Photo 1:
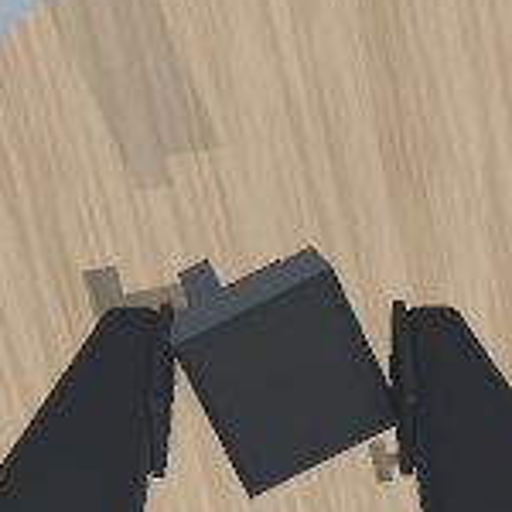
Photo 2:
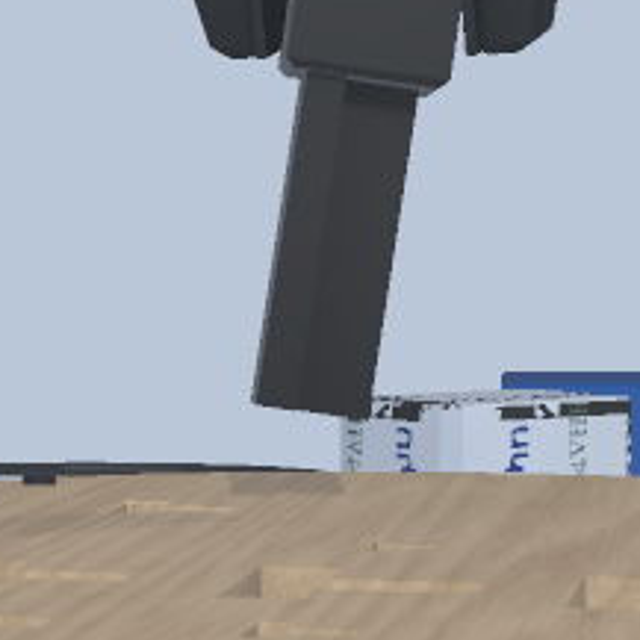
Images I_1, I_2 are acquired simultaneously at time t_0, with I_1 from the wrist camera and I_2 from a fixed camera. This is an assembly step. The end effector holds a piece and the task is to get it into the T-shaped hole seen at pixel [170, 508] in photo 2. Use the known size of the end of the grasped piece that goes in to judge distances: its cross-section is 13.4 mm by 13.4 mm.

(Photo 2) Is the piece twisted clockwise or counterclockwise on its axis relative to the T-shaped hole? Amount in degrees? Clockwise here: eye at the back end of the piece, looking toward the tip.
counterclockwise, 13°

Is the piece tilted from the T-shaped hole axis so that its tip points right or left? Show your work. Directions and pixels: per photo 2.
Tip at (309, 411)
30 mm back along its center line: (349, 156)
If it were straight, that would be at (311, 153)
The difference has a component of 38.3 px right
At about 8.66 px/mm, that's 38.3 / 8.66 = 4.4 mm
Its back end leans asin(4.4 / 30) = 8° that way, so its tip points left
Final answer: left

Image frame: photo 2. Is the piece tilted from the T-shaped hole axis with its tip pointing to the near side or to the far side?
near side

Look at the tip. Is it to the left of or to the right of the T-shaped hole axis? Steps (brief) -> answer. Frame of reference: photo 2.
Tip at (309, 411), T-shaped hole at (170, 508)
Gap along the axis ≈ 11.5 mm
Pushed straight in, it lands at (309, 509)
Its miss has a component of 139.3 px right
Scale that way ≈ 8.57 px/mm
Offset = 139.3 / 8.57 = 16.3 mm
Final answer: right

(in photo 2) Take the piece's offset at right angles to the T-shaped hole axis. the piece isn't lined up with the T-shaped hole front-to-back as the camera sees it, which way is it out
forward, toward the camera

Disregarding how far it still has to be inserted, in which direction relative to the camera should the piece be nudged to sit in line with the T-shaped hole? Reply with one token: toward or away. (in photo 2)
away
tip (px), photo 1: (242, 293)
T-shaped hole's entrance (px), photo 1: (138, 307)
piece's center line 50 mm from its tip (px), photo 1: (284, 373)
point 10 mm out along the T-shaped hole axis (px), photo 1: (132, 326)
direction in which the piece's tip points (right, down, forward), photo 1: [-0.17, -0.18, 0.97]
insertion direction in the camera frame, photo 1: [-0.06, -0.28, 0.96]
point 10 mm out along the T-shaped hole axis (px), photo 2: (170, 423)
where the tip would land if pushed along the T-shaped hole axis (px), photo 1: (244, 272)

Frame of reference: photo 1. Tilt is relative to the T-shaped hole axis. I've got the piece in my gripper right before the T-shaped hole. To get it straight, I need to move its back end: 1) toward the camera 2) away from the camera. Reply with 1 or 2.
2

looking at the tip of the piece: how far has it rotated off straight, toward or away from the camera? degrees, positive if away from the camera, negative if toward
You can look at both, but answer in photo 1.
+7°
